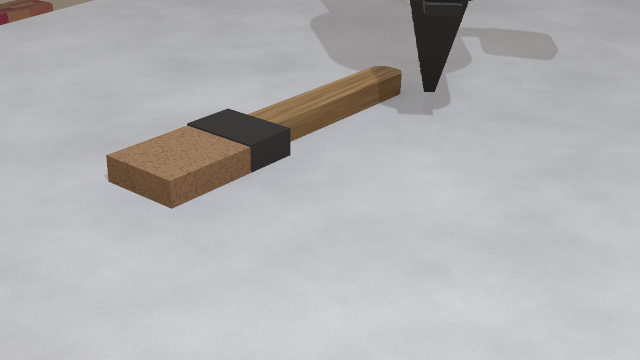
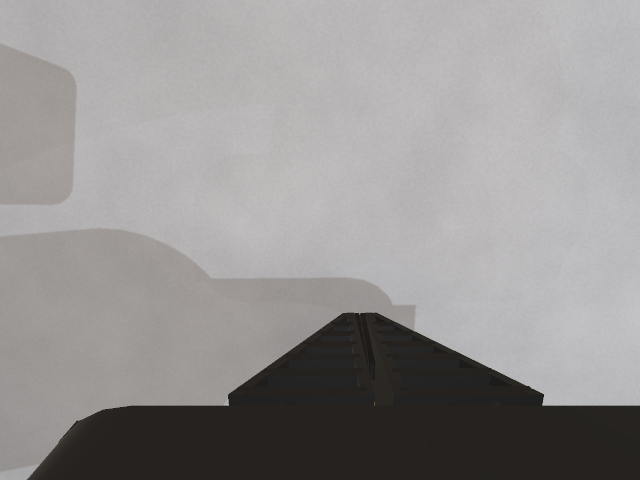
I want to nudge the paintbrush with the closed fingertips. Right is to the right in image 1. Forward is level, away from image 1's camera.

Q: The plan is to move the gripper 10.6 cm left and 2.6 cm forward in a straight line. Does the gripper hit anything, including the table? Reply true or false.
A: true
